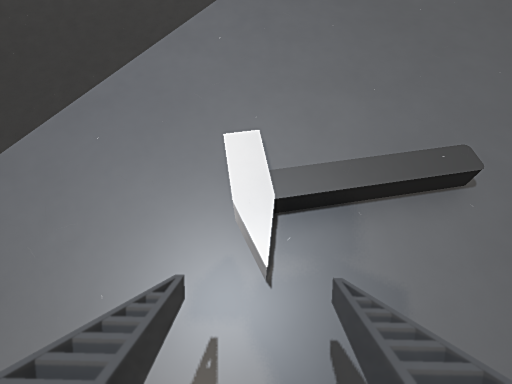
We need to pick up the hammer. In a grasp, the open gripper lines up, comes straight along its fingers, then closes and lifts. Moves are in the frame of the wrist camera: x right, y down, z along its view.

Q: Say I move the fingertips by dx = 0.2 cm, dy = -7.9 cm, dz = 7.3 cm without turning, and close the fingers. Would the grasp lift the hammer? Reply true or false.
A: false

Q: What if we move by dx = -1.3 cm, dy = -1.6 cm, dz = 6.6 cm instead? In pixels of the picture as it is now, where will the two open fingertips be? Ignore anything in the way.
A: (190, 229) and (286, 231)

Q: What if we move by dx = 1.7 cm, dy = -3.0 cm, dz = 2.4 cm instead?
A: (230, 212) and (353, 214)

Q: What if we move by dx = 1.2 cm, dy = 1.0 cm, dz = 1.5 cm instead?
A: (216, 298) and (348, 301)

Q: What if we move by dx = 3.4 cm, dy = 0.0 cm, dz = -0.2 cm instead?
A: (265, 288) and (415, 291)

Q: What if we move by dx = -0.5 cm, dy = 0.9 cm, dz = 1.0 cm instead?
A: (178, 298) and (314, 301)

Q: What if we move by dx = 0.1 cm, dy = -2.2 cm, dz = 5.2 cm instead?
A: (206, 222) and (310, 224)

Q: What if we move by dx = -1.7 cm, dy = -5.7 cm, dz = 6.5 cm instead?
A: (182, 167) and (279, 168)
